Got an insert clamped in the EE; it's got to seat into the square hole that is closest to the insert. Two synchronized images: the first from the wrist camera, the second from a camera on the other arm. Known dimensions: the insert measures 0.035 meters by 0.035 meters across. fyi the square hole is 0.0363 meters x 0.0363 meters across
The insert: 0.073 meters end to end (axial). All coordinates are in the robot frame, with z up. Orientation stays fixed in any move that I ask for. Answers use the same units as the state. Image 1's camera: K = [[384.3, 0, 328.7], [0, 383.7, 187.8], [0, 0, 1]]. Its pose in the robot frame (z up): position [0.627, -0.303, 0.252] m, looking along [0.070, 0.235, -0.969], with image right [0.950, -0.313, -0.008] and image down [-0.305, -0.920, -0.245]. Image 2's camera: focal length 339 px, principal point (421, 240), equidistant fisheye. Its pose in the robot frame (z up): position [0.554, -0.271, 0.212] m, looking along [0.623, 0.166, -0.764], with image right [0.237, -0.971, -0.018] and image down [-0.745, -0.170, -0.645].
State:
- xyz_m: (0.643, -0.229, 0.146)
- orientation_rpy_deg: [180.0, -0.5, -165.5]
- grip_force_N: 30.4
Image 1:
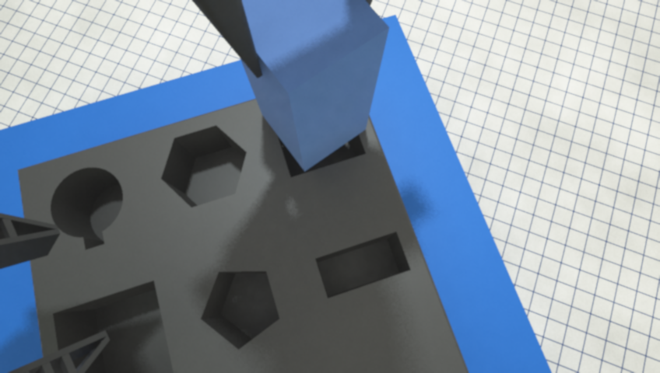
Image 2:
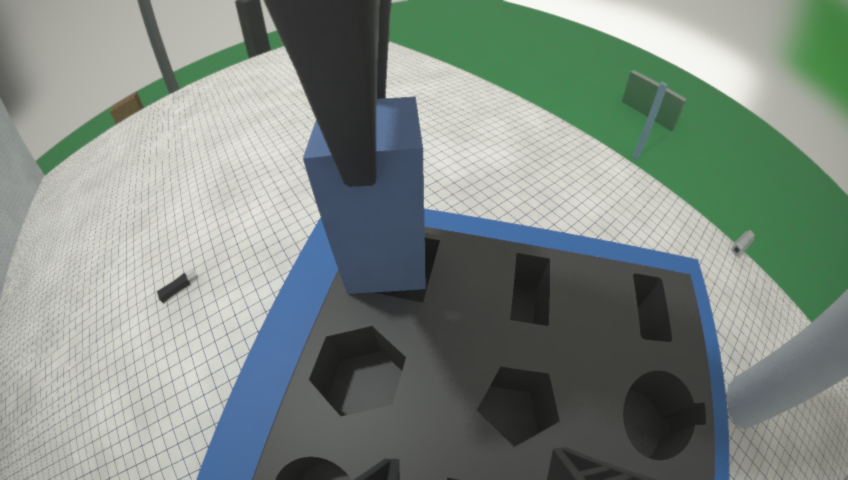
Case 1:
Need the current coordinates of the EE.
(0.643, -0.229, 0.146)
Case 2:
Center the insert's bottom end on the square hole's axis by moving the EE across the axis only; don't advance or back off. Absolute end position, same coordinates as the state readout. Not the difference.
(0.643, -0.234, 0.146)
